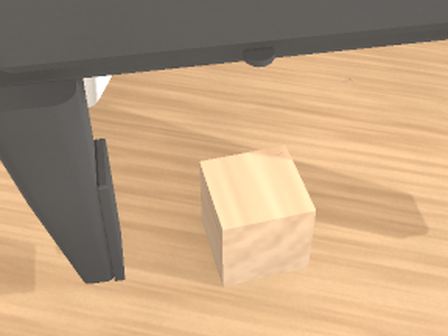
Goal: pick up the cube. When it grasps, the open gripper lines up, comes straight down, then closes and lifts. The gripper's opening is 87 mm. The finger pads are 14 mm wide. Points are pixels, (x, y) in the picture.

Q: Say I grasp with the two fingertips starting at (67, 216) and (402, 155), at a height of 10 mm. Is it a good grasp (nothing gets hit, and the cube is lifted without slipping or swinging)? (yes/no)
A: yes
